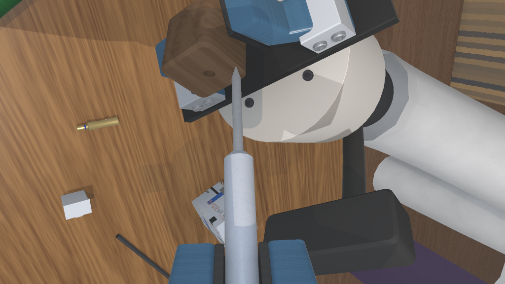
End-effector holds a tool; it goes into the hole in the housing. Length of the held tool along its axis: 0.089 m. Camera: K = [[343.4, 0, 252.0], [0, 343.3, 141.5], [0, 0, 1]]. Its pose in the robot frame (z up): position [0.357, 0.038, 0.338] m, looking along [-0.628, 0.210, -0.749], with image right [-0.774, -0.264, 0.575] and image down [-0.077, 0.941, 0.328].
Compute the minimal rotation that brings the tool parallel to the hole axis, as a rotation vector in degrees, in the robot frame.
[1, 3, -3]

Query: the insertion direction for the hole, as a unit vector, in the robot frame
[-0.23, -0.73, -0.65]
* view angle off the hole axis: 51°
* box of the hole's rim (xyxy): [203, 70, 214, 77]
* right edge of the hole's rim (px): (214, 74)

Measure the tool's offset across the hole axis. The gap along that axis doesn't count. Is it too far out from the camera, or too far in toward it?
Too far in toward the camera, 5.0 mm.
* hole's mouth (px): (209, 74)

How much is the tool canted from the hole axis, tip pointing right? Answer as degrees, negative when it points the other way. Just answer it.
-3

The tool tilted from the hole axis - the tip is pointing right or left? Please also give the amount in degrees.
3° left
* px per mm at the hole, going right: 2.8
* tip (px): (235, 67)
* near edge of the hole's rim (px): (209, 70)
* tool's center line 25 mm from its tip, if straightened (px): (233, 129)

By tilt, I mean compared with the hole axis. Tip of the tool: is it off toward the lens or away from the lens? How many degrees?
Toward the lens, 3°

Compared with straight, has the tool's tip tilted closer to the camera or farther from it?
Closer to the camera.

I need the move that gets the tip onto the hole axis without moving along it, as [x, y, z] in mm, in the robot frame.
[5.1, 5.0, -7.5]
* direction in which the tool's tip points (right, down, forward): [-0.04, -0.90, 0.43]
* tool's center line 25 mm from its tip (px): (237, 132)
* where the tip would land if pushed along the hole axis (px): (235, 66)
